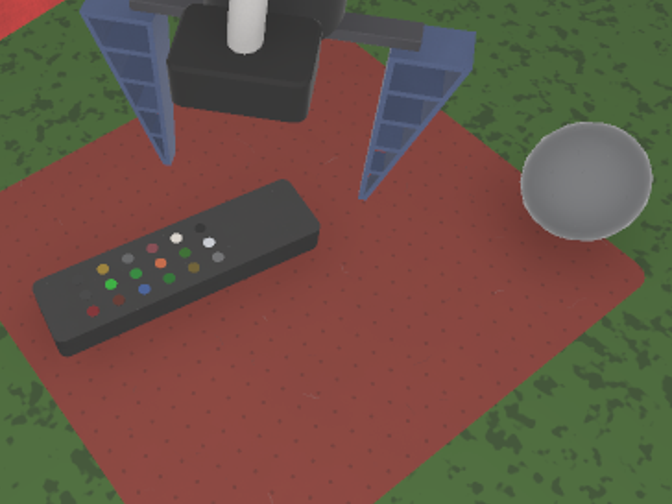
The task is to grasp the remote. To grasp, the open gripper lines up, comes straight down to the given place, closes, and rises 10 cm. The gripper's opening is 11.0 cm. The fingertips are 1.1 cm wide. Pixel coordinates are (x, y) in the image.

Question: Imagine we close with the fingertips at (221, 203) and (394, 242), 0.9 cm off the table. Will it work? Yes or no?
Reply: No
